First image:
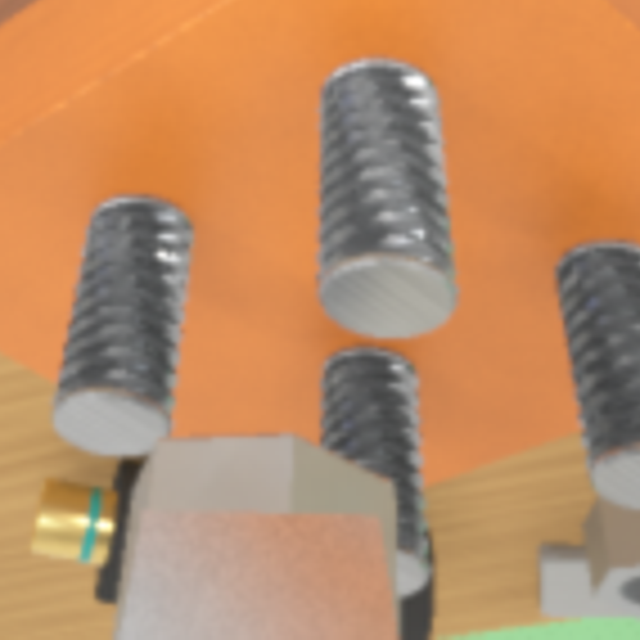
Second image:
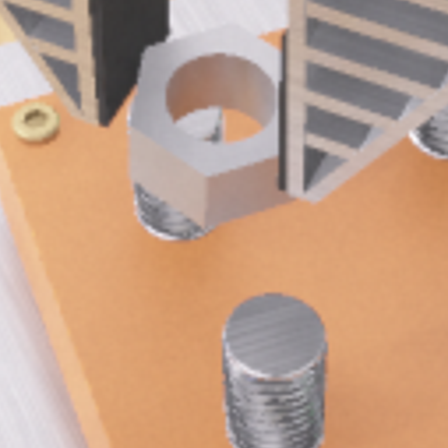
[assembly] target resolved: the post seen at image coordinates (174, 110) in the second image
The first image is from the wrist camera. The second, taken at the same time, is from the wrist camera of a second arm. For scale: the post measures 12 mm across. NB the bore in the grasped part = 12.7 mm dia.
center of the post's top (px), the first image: (387, 302)
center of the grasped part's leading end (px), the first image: (260, 484)
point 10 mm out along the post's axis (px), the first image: (393, 445)
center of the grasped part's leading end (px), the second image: (218, 151)
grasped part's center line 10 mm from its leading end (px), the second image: (221, 98)
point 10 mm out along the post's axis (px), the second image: (171, 56)
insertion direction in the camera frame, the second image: [0.06, 0.71, 0.70]
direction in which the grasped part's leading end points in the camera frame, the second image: [0.01, 0.68, 0.73]
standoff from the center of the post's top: 8.8 mm
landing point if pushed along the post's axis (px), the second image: (219, 198)
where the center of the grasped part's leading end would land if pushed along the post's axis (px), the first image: (266, 362)
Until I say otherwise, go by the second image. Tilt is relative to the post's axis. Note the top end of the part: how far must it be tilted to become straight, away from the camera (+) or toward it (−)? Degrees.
3°
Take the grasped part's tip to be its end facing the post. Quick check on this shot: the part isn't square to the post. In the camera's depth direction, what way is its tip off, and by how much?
Away from the camera, 3°
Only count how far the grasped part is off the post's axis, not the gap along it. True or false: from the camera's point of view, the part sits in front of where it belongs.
True
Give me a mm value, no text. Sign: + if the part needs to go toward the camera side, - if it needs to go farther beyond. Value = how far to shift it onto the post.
-13.8
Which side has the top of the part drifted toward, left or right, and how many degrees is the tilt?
Right, 3°
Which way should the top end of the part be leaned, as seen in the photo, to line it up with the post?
Left
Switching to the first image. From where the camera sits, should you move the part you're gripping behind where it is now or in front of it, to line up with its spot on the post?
In front
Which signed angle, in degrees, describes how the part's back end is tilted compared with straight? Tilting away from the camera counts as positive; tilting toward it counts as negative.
+4°
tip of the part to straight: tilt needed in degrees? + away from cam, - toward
+4°
